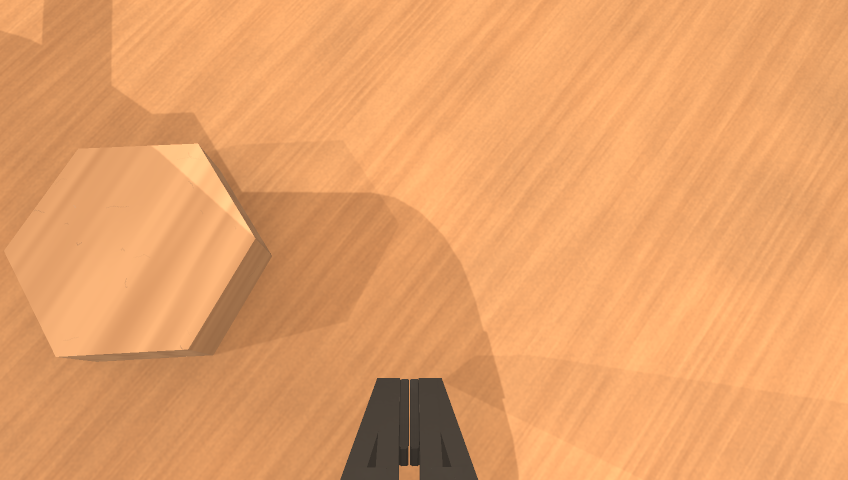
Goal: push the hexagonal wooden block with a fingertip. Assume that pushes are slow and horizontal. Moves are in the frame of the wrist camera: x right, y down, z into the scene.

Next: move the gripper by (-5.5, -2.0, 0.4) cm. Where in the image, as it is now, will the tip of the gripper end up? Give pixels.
(133, 281)

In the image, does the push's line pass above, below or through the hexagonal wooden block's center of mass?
Below it

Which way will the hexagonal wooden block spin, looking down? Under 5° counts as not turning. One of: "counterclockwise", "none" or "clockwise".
clockwise

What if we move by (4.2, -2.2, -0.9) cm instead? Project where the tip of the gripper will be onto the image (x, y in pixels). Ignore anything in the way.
(642, 274)

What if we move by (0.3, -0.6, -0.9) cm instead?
(424, 364)

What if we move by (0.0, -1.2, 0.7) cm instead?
(410, 320)
